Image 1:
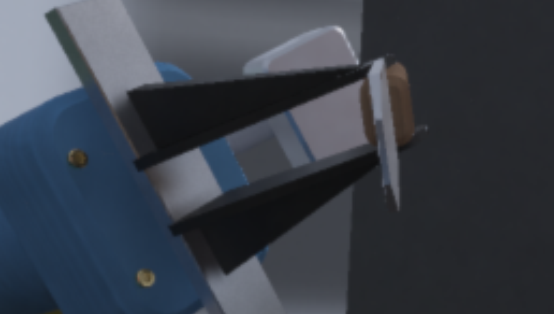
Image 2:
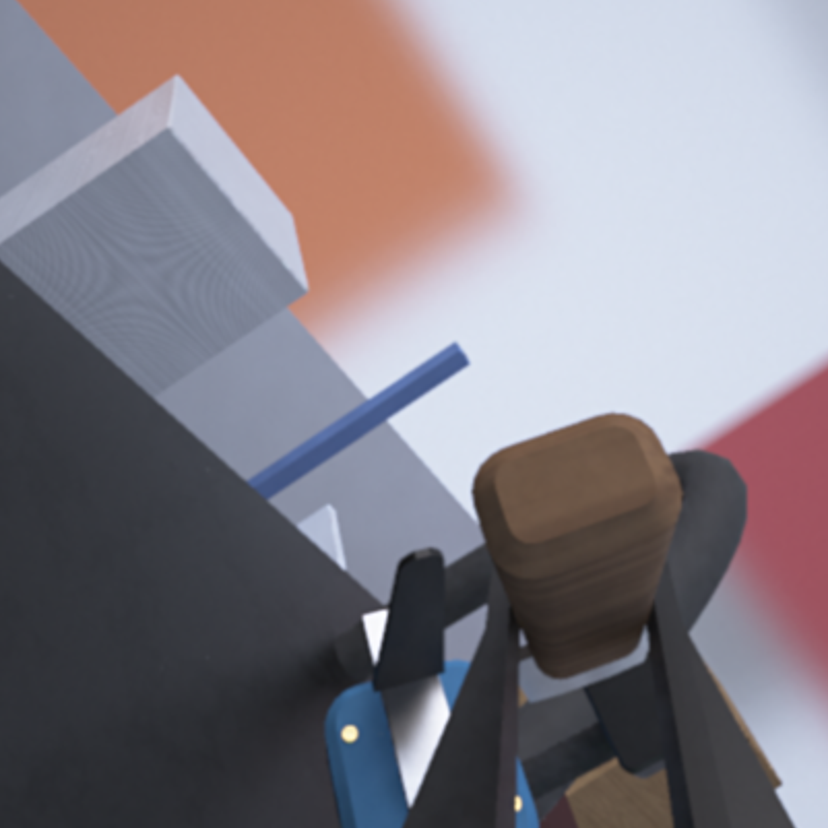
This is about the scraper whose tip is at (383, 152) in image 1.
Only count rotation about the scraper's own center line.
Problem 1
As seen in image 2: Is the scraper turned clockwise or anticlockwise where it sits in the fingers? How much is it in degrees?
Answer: 17° anticlockwise
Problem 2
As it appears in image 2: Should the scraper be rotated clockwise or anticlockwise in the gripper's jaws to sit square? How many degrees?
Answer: 17° clockwise
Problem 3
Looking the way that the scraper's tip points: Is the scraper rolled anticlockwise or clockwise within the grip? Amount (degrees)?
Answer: 17° anticlockwise
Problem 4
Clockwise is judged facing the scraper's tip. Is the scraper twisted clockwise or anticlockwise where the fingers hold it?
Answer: Clockwise
